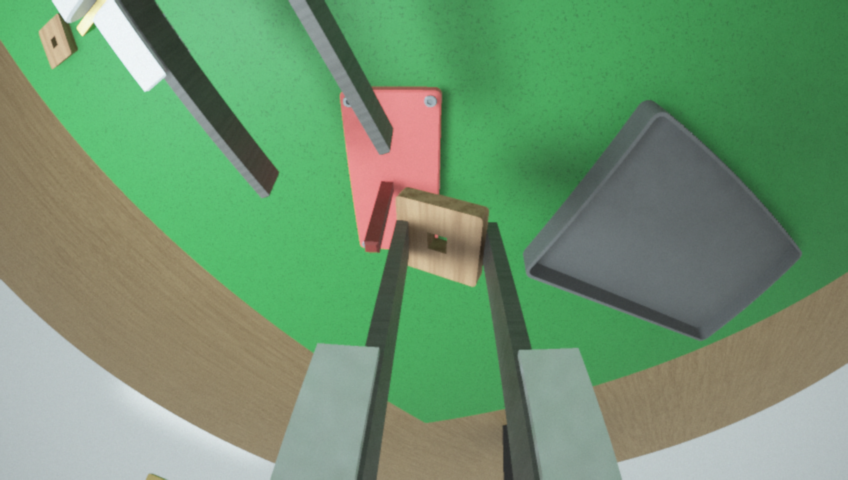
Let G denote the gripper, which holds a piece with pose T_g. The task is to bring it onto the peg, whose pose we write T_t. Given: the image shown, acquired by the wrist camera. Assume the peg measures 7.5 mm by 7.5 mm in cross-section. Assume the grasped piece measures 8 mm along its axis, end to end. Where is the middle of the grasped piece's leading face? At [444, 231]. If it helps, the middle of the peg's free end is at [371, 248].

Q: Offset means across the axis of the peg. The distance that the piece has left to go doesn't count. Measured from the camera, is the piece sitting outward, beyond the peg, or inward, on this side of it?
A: Inward
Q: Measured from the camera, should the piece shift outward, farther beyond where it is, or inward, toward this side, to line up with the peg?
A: Outward
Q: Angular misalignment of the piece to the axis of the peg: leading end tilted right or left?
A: right
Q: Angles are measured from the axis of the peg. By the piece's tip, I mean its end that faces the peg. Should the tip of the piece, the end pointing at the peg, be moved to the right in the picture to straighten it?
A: No
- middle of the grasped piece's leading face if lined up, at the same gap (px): [365, 272]
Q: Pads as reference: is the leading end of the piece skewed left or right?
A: right
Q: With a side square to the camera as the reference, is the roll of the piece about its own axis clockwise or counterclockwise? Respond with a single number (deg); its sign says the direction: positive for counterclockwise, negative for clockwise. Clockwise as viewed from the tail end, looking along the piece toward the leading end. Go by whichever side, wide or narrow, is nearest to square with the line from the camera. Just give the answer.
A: +26
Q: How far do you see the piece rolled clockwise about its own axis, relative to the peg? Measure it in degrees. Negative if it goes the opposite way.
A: -1
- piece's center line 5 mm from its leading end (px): [439, 239]
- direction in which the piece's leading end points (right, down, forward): [0.44, -0.58, 0.69]
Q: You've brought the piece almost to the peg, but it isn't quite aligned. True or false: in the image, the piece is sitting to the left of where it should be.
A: False
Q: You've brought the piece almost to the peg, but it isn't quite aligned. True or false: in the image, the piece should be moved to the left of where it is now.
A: True
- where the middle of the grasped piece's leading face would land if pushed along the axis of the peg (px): [445, 207]
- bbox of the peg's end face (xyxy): [366, 244, 376, 252]
